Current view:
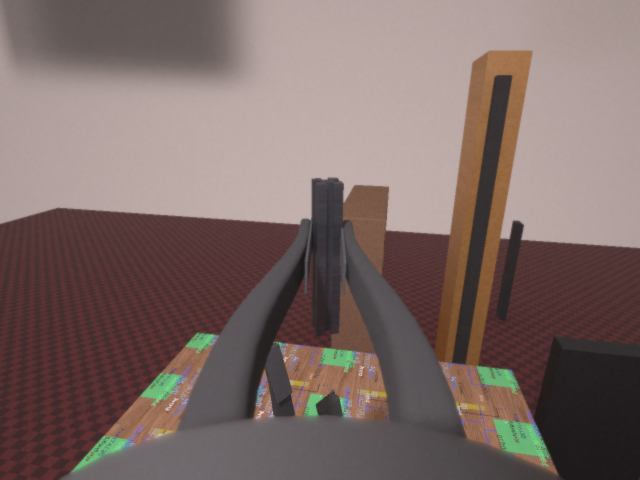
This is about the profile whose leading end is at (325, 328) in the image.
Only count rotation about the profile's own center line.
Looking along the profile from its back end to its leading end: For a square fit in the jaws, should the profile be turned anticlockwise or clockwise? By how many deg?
clockwise, 15°

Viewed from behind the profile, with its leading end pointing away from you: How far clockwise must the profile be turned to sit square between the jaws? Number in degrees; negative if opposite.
15
